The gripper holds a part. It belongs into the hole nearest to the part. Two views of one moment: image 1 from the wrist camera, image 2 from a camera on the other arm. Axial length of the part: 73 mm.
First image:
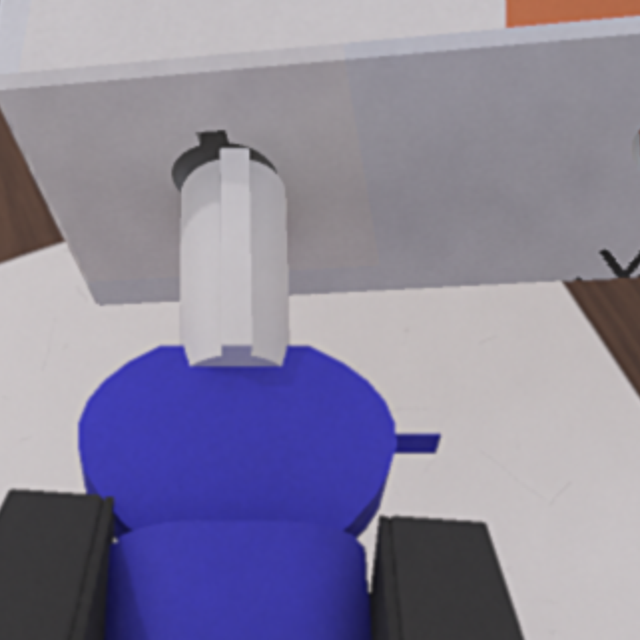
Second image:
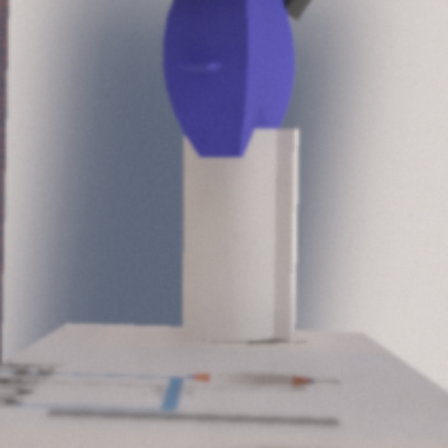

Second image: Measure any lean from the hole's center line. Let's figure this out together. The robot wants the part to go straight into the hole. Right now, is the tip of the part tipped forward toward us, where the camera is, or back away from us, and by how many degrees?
Back away from us, 4 degrees.

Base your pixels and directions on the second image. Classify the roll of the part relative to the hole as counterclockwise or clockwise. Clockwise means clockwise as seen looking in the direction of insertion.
clockwise

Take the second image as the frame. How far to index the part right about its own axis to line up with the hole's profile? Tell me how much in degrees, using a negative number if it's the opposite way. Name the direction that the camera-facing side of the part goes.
12

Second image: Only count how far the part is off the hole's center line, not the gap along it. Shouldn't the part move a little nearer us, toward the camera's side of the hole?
No

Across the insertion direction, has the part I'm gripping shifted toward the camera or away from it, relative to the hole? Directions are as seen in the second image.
It has shifted toward the camera.
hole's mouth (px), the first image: x=224, y=177
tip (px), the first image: x=233, y=189
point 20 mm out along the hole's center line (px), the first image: x=210, y=340
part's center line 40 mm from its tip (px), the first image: x=236, y=541
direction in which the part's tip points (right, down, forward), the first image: [0.00, -0.89, 0.46]
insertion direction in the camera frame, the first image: [0.07, -0.88, 0.47]
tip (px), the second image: x=230, y=335
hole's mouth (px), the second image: x=243, y=339
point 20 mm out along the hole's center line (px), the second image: x=249, y=164
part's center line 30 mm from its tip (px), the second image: x=233, y=68
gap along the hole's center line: 0.5 mm
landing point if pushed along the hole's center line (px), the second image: x=230, y=339
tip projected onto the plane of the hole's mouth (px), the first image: x=233, y=185
